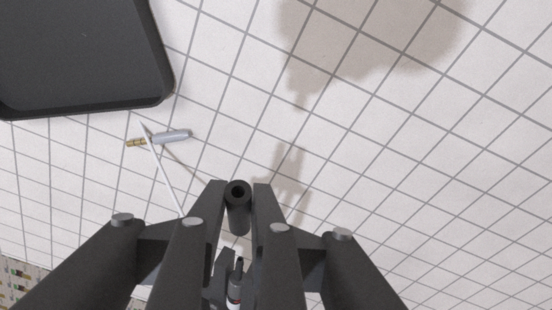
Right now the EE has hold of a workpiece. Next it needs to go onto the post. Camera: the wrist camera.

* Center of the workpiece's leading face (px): (240, 226)
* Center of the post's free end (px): (240, 259)
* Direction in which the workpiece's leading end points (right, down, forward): [-0.08, 0.53, 0.84]
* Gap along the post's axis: 29.8 mm
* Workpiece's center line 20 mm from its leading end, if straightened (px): (243, 197)
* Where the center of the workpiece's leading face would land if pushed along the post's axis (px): (236, 259)
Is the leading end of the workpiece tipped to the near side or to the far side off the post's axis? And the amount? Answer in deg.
14 degrees to the far side
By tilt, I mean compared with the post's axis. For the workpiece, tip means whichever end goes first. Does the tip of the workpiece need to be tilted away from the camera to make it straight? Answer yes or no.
no
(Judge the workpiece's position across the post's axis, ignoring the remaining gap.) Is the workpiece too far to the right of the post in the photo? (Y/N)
N
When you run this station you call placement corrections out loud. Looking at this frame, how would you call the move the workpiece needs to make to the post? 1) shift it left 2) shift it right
2
